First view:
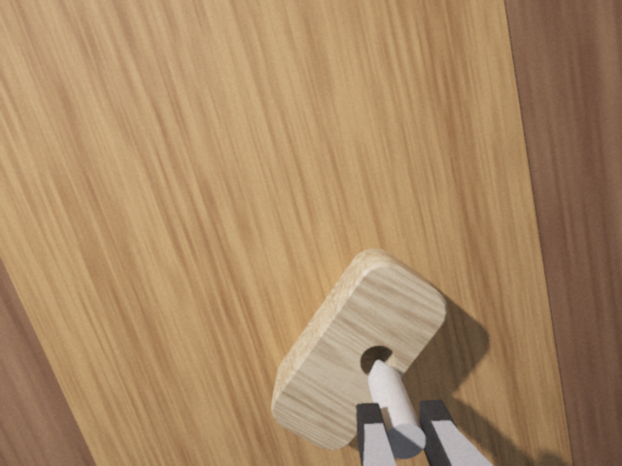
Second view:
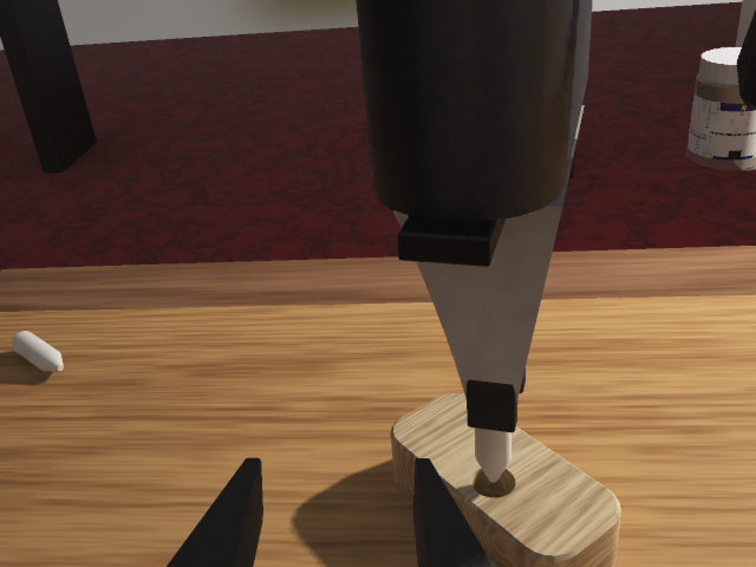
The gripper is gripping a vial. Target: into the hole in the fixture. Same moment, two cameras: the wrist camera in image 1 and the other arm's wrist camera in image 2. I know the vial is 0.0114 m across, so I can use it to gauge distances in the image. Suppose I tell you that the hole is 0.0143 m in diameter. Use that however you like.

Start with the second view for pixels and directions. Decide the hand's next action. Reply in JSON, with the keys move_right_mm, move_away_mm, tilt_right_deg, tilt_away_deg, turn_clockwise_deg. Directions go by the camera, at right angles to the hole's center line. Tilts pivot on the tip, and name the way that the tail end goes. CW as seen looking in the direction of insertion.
{"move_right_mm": 0.0, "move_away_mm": 0.0, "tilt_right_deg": 0, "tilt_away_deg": 0, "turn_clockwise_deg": 0}
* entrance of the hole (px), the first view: [378, 362]
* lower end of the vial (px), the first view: [378, 363]
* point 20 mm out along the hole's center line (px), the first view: [389, 396]
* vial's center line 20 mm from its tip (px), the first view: [390, 398]
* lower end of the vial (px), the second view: [493, 479]
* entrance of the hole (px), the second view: [493, 481]
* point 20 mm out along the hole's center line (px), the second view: [493, 434]
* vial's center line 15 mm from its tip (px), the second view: [493, 444]
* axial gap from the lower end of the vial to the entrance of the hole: 1 mm
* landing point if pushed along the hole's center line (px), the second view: [493, 481]
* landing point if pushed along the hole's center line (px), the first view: [378, 362]
